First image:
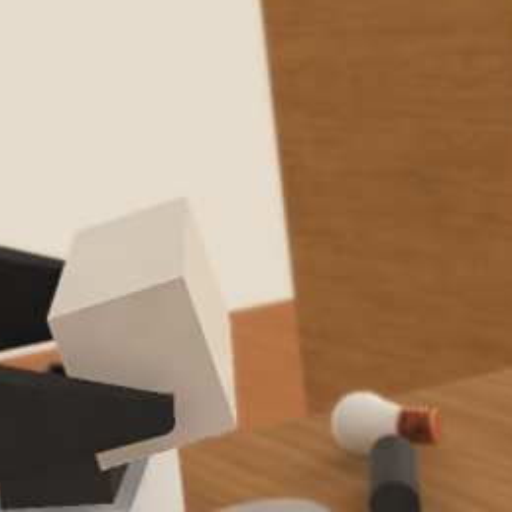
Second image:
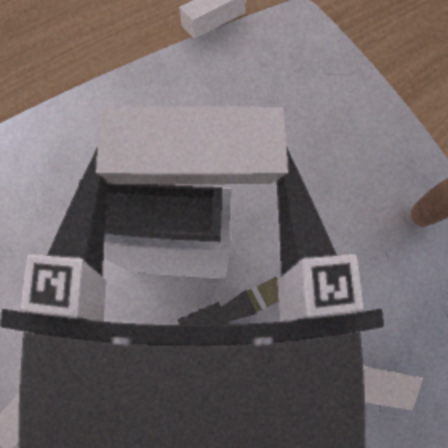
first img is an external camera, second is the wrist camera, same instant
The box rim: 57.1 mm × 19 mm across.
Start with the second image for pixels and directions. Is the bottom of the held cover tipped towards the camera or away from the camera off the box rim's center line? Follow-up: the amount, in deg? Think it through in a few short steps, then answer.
If it were straight, the held cover would be seen about 25° from end-on
It's seen about 12° from end-on
Its tail end leans 25 - 12 = 13° towards the camera, so its bottom points away from the camera
Answer: away, 13 degrees

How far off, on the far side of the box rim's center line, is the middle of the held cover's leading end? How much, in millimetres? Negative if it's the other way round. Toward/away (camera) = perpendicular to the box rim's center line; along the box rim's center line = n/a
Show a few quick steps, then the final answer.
The second image: bottom at (191, 156), box rim at (145, 207)
The first image: bottom at (172, 387), box rim at (75, 396)
Let g be the gap along the axis, d the offset away from the second image's camera, and s the offset to the right in the second image
s ≈ 23.1 mm
In the second image it looks 6.7 mm out along the axis: 0.34 g + 0.91 d - 0.23 s = 6.7
In the first image it looks -0.4 mm out along the axis: 0.97 g + 0.06 d - 0.23 s = -0.4
Solving: g = 4.3 mm, d = 11.6 mm
Answer: 11.6

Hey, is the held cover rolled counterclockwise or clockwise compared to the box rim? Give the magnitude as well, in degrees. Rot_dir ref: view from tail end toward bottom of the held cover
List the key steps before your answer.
Across its bottom, its midline runs from (114, 155) to (269, 155)
Matched to the box rim, that would run from (114, 151) to (270, 160)
So it's rolled about 4° counterclockwise
Answer: counterclockwise, 4 degrees

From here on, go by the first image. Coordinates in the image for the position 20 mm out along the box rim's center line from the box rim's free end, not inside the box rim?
(62, 288)

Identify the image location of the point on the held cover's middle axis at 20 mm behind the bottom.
(133, 278)

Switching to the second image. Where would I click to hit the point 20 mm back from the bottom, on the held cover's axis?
(191, 143)

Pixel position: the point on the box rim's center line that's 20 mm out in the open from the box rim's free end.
(133, 189)

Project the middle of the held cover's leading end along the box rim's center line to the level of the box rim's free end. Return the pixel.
(192, 160)

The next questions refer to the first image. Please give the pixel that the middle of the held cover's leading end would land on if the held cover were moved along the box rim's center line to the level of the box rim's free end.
(175, 414)
